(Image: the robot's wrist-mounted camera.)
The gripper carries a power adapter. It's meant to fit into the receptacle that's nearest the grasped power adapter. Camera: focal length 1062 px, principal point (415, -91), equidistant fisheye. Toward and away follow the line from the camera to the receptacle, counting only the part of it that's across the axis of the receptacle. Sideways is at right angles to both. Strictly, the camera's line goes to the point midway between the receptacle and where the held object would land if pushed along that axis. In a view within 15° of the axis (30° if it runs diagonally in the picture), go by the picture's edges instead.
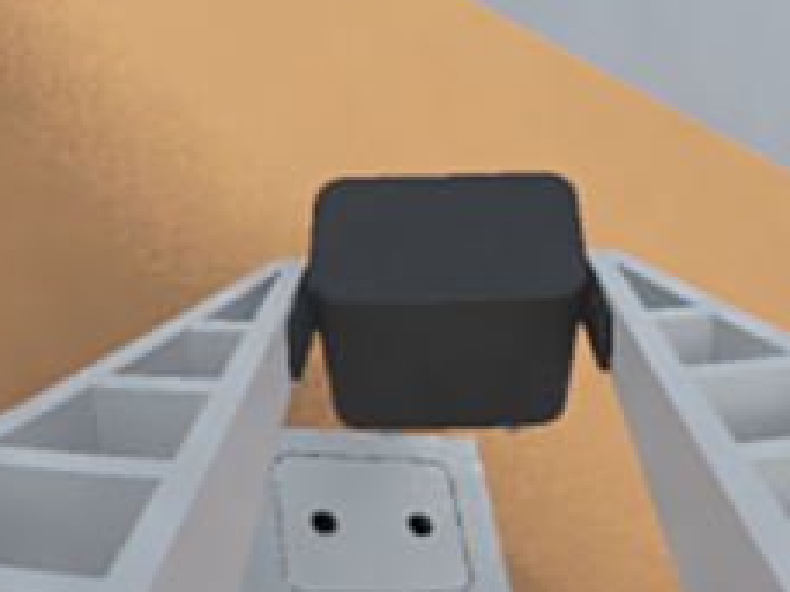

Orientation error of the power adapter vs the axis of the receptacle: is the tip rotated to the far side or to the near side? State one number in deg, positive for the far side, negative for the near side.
19
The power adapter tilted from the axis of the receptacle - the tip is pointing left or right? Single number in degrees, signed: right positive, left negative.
18
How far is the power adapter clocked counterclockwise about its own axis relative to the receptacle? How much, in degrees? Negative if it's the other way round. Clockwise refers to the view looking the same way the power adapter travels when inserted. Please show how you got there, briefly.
Across its tip, its midline runs from (377, 427) to (523, 423)
Matched to the receptacle, that would run from (377, 437) to (521, 413)
So it's rolled about 9° clockwise
Answer: -9
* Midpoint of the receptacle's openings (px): (372, 524)
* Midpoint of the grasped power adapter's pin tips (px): (450, 426)
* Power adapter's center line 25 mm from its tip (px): (448, 346)
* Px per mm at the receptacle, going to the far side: 4.5
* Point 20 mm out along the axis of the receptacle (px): (416, 479)
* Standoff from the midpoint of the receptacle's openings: 36.7 mm
